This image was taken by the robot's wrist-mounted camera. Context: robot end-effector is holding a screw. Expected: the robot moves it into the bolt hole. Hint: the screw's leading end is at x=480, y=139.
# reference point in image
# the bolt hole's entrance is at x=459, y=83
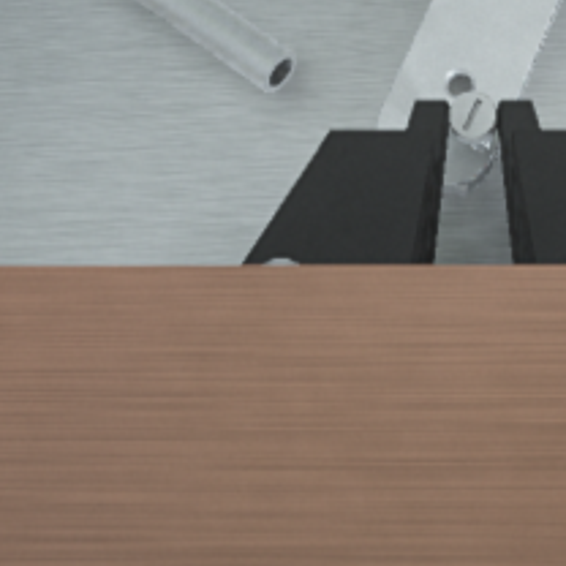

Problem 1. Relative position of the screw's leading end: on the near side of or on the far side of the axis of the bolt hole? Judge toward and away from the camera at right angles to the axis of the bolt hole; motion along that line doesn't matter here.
near side

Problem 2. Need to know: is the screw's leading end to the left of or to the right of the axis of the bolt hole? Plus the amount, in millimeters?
right, 5 mm

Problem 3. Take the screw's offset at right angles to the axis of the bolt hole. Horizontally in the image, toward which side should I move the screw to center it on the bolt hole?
The left.

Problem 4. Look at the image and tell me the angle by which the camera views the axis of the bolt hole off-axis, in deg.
21°

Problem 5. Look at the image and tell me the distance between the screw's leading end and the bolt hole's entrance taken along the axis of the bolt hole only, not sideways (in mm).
5 mm

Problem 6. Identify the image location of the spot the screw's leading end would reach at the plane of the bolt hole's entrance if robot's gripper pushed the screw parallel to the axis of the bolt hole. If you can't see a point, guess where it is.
x=480, y=144
